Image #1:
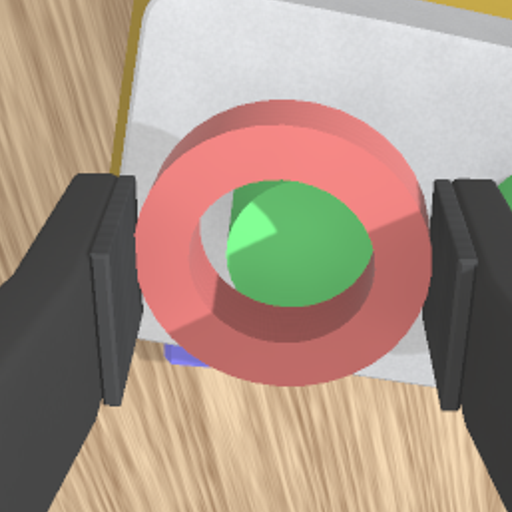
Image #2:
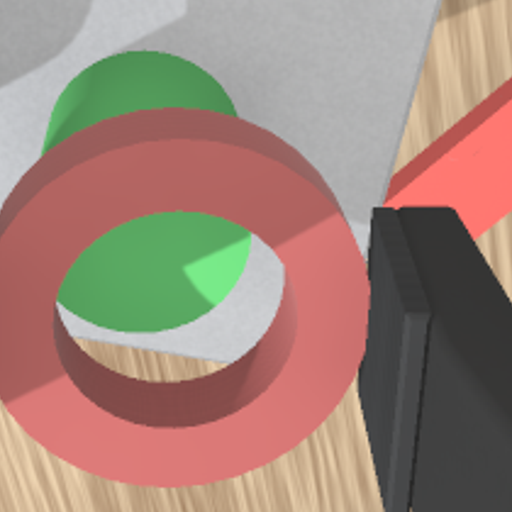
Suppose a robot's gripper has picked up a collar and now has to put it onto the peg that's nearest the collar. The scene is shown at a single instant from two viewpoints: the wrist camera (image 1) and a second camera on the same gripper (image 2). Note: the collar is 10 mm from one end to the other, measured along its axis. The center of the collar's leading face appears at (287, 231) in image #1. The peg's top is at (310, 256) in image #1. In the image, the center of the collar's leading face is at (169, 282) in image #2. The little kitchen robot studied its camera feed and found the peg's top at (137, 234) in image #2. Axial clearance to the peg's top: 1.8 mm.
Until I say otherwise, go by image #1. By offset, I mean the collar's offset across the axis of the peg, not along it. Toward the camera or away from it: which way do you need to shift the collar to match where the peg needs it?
Away
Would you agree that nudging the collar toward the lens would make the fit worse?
Yes
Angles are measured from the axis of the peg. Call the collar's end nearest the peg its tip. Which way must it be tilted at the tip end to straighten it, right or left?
left
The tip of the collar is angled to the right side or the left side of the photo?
It is angled to the right side.
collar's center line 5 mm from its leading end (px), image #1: (284, 248)
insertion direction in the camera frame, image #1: [0.03, -0.42, 0.90]
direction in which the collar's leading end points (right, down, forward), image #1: [0.10, -0.44, 0.89]
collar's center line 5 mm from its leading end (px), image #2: (172, 302)
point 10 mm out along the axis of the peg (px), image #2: (135, 276)
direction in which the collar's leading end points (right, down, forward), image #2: [-0.05, -0.42, 0.91]
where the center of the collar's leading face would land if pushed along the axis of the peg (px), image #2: (169, 274)
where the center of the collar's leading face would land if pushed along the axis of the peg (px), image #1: (287, 226)
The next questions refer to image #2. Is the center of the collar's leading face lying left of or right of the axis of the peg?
right
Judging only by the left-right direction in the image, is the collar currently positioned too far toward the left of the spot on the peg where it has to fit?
No
